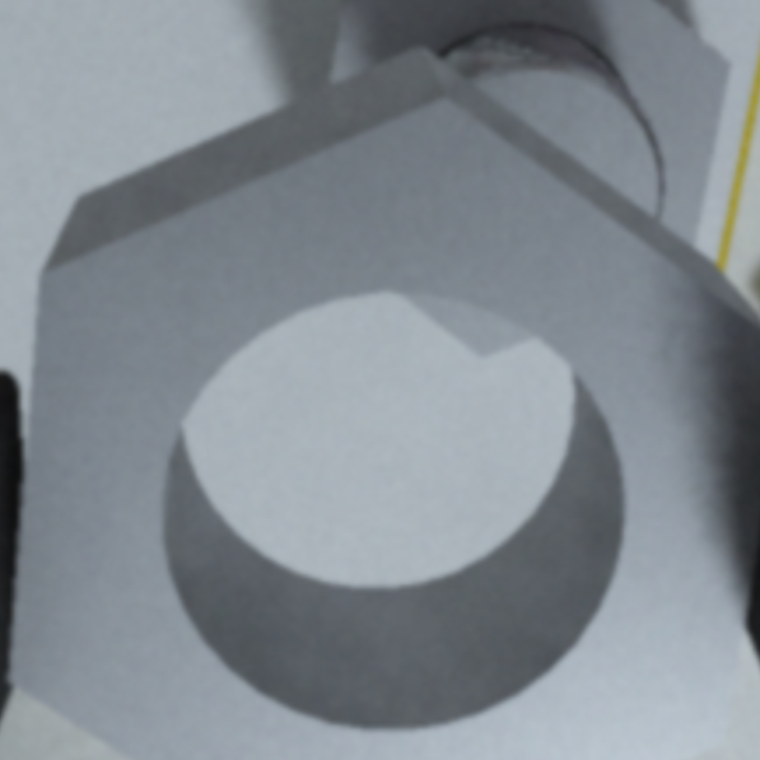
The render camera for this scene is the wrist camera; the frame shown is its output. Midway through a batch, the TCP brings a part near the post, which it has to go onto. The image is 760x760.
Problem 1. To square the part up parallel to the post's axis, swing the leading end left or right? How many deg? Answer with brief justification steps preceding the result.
Leading end at (378, 403)
20 mm back along its center line: (394, 515)
If it were straight, that would be at (378, 519)
The difference has a component of 15.3 px right
At about 19.13 px/mm, that's 15.3 / 19.13 = 0.8 mm
Its back end leans asin(0.8 / 20) = 2° that way, so its leading end points left
So: 2° right

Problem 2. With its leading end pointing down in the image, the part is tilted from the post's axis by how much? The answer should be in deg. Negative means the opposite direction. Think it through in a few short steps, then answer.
Leading end at (378, 403)
20 mm back along its center line: (394, 515)
If it were straight, that would be at (378, 519)
The difference has a component of 4.1 px up in the image
At about 17.96 px/mm, that's 4.1 / 17.96 = 0.2 mm
Its back end leans asin(0.2 / 20) = 1° that way, so its leading end points down in the image
So: 1

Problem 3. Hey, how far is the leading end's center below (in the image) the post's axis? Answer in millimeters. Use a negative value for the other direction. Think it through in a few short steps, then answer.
Leading end at (378, 403), post at (535, 192)
Gap along the axis ≈ 58.2 mm
Pushed straight on, it lands at (377, 204)
Its miss has a component of 11.1 px down in the image
Scale that way ≈ 11.1 px/mm
Offset = 11.1 / 11.1 = 1.0 mm
So: 1.0
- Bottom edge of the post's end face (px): (533, 311)
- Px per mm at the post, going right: 11.3
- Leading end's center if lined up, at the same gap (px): (606, 387)
